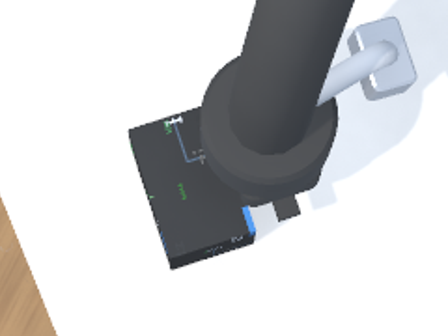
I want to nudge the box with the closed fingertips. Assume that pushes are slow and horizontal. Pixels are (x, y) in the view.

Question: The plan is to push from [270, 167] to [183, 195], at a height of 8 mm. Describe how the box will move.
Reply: It slides along with almost no turn.
